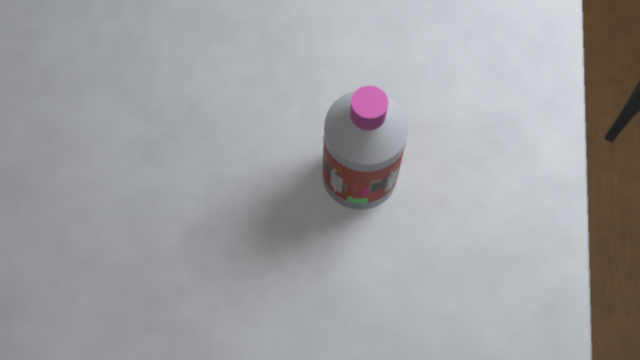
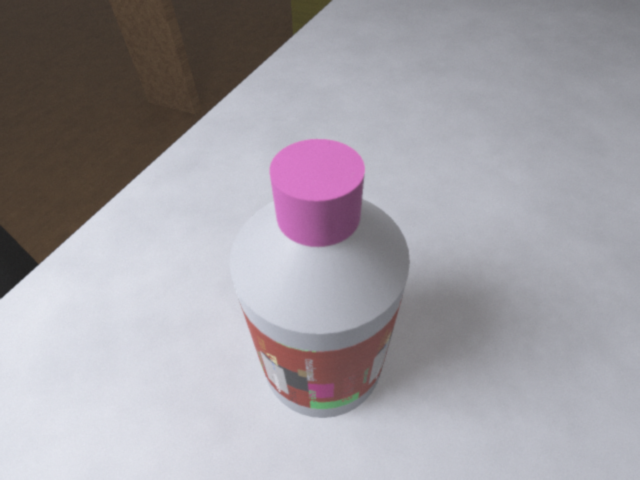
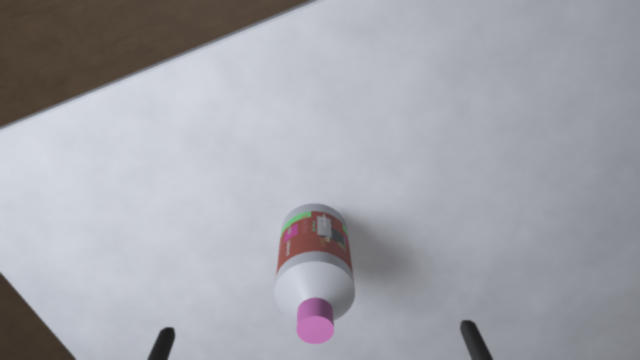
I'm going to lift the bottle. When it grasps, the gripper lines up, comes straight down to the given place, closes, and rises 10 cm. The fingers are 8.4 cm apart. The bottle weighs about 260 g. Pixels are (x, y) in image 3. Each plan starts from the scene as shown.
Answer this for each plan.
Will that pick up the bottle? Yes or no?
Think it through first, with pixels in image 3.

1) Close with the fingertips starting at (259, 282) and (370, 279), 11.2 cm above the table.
Way in: clear.
Between the pads: nothing. They close 1.3 cm to the side of it.
Answer: No

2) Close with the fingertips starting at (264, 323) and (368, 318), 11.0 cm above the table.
Way in: clear.
The fingers overlap it by 2.3 cm from their tips.
They meet a corner or a slope.
That's too steep for friction to hold.
Answer: No

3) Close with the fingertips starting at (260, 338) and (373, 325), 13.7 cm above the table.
Way in: clear.
Between the pads: nothing. They close 0.3 cm short of it.
Answer: No

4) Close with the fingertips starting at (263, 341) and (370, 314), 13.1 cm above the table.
Way in: clear.
The fingers overlap it by 0.3 cm from their tips.
Width at the pads: 2.7 cm
Once gripped, the pads press on it head-on.
Weight: about 260 g
Center of mass: (314, 265), 0.3 cm horizontally from the middle of where it's gripped
The pads can hold that.
Answer: Yes

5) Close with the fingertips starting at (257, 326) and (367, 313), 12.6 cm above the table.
Way in: clear.
The fingers overlap it by 0.7 cm from their tips.
Width at the pads: 2.7 cm
Once gripped, the pads press on it about 10° from head-on.
Weight: about 260 g
Center of mass: (314, 265), 0.3 cm horizontally from the middle of where it's gripped
The pads can hold that.
Answer: Yes

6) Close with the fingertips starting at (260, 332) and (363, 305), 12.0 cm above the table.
Way in: clear.
The fingers overlap it by 1.3 cm from their tips.
Width at the pads: 2.8 cm
Once gripped, the pads press on it head-on.
Weight: about 260 g
Center of mass: (314, 265), 0.2 cm horizontally from the middle of where it's gripped
The pads can hold that.
Answer: Yes

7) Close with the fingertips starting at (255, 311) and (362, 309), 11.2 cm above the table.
Way in: clear.
The fingers overlap it by 2.1 cm from their tips.
Width at the pads: 2.8 cm
Once gripped, the pads press on it head-on.
Weight: about 260 g
Center of mass: (314, 265), 0.0 cm horizontally from the middle of where it's gripped
The pads can hold that.
Answer: Yes

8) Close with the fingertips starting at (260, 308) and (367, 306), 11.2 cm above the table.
Way in: clear.
The fingers overlap it by 2.2 cm from their tips.
Width at the pads: 2.8 cm
Once gripped, the pads press on it about 25° from head-on.
Weight: about 260 g
Center of mass: (314, 265), 0.2 cm horizontally from the middle of where it's gripped
The pads can hold that.
Answer: Yes
